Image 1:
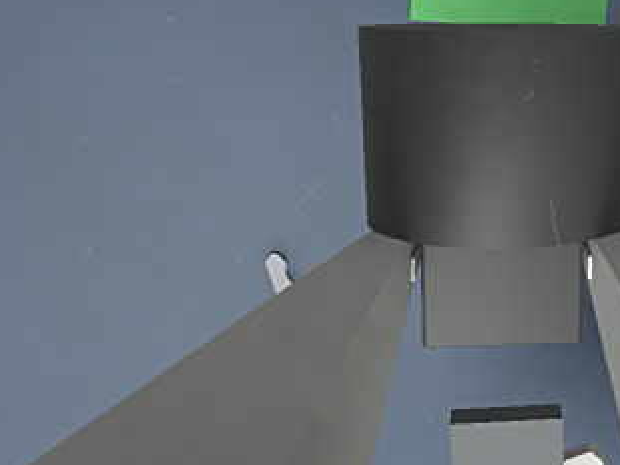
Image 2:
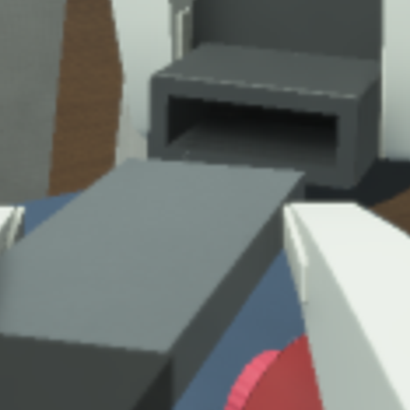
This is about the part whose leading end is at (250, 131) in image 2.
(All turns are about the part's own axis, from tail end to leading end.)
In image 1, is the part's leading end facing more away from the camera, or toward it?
away
